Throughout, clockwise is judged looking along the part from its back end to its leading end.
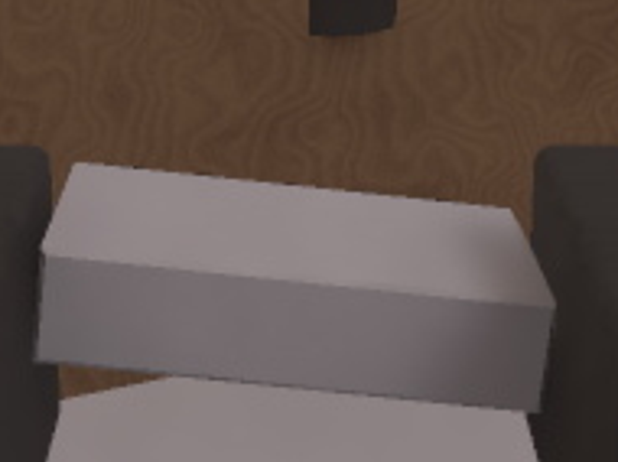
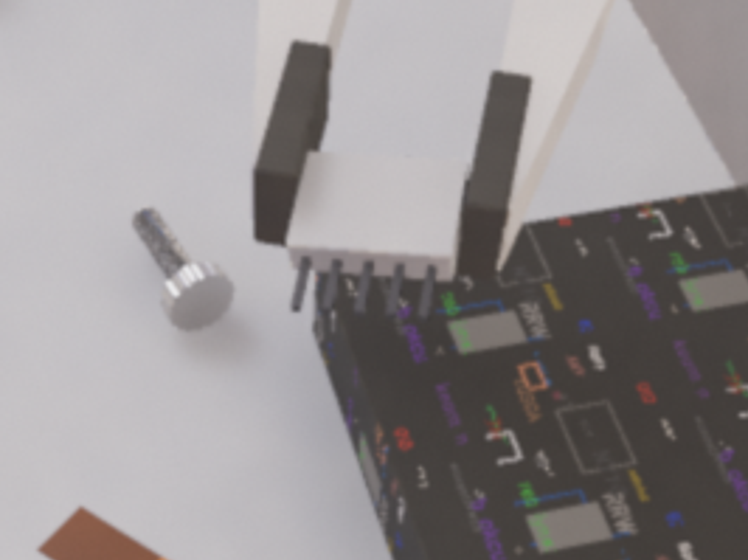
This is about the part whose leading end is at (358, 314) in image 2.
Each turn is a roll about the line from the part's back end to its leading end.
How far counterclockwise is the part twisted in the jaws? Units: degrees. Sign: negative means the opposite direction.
-6.6

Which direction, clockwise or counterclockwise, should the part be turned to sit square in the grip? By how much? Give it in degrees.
6.6 degrees counterclockwise
